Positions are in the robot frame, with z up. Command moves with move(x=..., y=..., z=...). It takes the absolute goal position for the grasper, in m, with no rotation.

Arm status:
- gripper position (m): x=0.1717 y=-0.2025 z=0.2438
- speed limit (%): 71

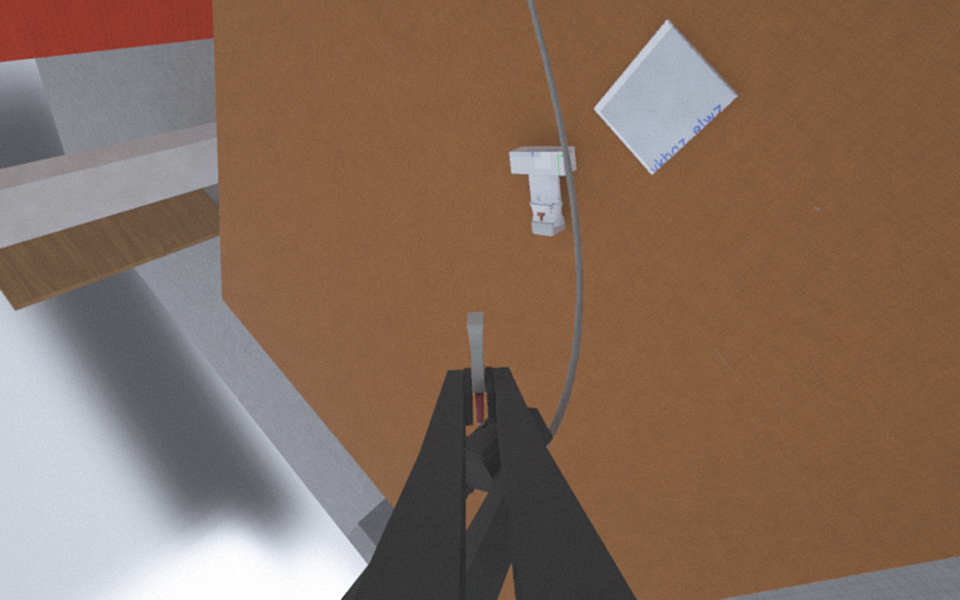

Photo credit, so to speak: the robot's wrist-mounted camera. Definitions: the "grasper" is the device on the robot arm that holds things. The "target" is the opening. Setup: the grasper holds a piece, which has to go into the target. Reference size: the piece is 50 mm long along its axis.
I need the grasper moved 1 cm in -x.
move(x=0.1617, y=-0.2025, z=0.2438)
